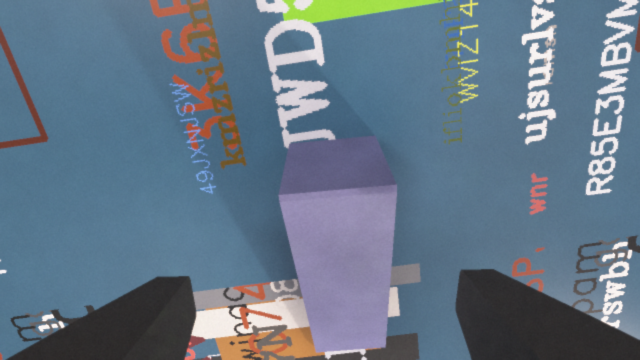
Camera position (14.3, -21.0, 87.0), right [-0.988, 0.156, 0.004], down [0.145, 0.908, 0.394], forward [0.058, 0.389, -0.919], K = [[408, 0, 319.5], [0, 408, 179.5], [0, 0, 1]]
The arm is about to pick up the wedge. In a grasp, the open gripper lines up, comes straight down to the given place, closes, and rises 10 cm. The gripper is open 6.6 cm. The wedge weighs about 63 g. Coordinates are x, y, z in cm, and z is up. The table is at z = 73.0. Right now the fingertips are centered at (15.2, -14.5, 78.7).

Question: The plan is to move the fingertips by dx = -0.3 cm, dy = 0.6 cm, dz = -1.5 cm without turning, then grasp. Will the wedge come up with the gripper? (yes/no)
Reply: no

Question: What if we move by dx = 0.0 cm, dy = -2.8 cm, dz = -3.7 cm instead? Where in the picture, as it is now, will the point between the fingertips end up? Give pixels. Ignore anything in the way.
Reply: (309, 142)
